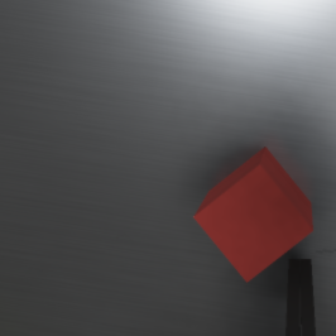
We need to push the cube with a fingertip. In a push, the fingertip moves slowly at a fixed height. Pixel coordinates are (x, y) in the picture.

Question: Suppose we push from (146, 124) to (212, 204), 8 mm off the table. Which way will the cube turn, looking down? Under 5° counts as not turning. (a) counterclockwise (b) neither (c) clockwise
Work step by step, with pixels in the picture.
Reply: In the picture, it goes mostly down.
The center of mass is at (256, 209). Projected to the push's height, it's at (258, 204).
The push's line passes left of the center of mass.
Pushing down, left of the center of mass, turns it counterclockwise.
Answer: a
